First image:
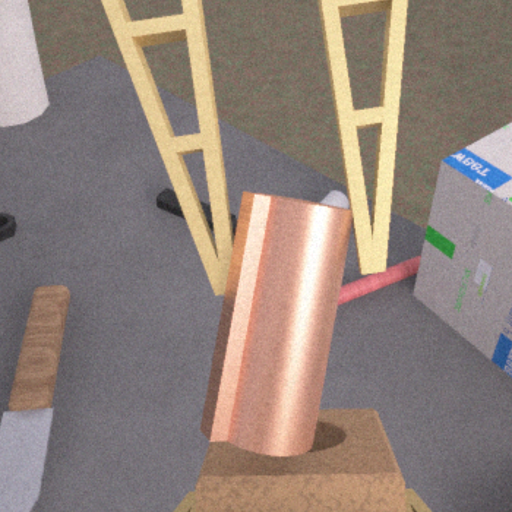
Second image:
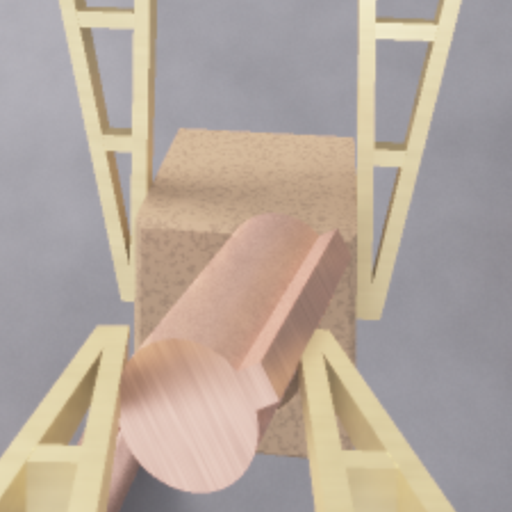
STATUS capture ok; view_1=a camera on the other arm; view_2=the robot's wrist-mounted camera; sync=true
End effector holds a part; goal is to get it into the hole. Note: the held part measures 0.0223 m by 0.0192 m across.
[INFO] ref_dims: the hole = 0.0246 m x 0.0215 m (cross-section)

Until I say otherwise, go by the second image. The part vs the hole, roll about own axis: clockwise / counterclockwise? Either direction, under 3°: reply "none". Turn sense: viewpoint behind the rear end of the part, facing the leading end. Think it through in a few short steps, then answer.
Across its leading end, its midline runs from (253, 217) to (306, 324)
Matched to the hole, that would run from (280, 213) to (278, 326)
So it's rolled about 30° counterclockwise
Answer: counterclockwise
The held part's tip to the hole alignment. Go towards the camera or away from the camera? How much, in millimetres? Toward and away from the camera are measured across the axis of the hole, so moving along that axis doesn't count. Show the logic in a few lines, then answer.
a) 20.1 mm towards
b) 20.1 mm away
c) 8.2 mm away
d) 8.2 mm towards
The second image: leading end at (279, 270), hole at (244, 358)
The first image: leading end at (264, 433), hole at (297, 433)
Let g be the gap along the axis, d the offset away from the second image's camera, and s the offset to the right in the second image
s ≈ 3.6 mm
In the second image it looks -14.2 mm out along the axis: 0.48 g + 0.87 d - 0.02 s = -14.2
In the first image it looks 0.1 mm out along the axis: 0.94 g + 0.33 d + 0.05 s = 0.1
Solving: g = 7.0 mm, d = -20.1 mm
Answer: b
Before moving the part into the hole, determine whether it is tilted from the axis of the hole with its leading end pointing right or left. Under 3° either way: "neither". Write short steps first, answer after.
Leading end at (279, 270)
30 mm back along its center line: (224, 355)
If it were straight, that would be at (266, 366)
The difference has a component of 44.0 px left
At about 7.2 px/mm, that's 44.0 / 7.2 = 6.1 mm
Its rear end leans asin(6.1 / 30) = 12° that way, so its leading end points right
Answer: right
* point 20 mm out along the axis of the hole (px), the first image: (294, 342)
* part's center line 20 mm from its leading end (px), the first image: (282, 332)
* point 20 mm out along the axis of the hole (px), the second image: (232, 426)
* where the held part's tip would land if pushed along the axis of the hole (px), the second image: (282, 253)
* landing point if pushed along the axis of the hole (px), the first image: (265, 469)
